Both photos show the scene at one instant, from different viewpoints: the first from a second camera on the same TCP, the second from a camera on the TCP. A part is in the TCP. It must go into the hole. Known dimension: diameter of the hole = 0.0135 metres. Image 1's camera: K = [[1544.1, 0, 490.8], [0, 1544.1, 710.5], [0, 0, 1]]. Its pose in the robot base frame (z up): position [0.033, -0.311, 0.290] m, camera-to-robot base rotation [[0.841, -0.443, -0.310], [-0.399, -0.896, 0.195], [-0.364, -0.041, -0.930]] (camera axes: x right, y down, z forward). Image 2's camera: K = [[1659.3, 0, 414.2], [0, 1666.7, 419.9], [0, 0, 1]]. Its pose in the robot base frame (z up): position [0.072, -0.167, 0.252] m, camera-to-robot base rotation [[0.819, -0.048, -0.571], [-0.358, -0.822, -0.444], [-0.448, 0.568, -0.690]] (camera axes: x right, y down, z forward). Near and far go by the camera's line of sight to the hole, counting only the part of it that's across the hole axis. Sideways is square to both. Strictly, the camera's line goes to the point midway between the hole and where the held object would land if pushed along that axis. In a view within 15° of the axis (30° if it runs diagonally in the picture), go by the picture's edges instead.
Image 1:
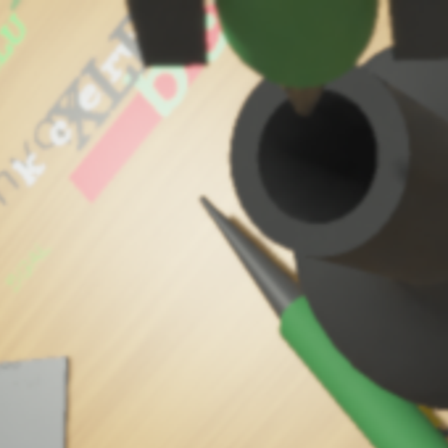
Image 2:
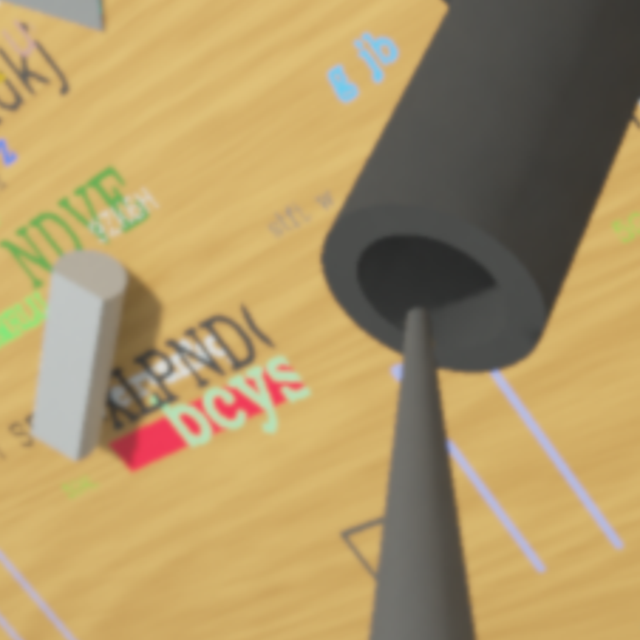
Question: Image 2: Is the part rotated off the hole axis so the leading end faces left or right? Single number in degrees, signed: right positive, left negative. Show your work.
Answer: Leading end at (418,315)
20 mm back along its center line: (421,526)
If it were straight, that would be at (324,514)
The difference has a component of 92.0 px right
At about 13.77 px/mm, that's 92.0 / 13.77 = 6.7 mm
Its rear end leans asin(6.7 / 20) = 20° that way, so its leading end points left
Final answer: -20
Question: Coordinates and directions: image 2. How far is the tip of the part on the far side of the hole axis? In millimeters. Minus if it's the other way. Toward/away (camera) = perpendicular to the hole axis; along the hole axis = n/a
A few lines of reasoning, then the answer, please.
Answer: Image 2: leading end at (418,315), hole at (431,292)
Image 1: leading end at (304,106), hole at (317,157)
Let g be the gap along the axis, d the offset away from image 2's camera, and s the offset to the right in image 2
s ≈ -0.1 mm
In image 2 it looks 2.1 mm out along the axis: 0.79 g + 0.62 d = 2.1
In image 1 it looks -4.0 mm across the axis (down is positive): 0.99 d - 0.13 s = -4.0
Solving: g = 5.8 mm, d = -4.1 mm
Final answer: -4.1
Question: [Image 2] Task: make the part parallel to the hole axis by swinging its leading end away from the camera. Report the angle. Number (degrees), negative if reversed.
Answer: -7
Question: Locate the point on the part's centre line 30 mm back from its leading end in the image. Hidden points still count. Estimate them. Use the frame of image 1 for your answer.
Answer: (299,28)
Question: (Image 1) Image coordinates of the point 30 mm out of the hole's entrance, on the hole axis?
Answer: (191,102)
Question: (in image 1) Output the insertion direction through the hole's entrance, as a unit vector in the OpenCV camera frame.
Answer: [0.25, -0.18, 0.95]
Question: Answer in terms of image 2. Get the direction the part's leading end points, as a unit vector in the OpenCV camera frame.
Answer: [-0.01, -0.80, 0.60]
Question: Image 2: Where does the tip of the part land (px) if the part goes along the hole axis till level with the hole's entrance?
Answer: (443,264)
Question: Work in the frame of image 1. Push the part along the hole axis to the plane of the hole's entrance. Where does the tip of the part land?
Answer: (325,116)
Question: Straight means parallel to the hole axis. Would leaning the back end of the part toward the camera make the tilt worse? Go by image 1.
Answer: Yes
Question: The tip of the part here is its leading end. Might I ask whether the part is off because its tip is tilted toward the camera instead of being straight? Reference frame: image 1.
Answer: No
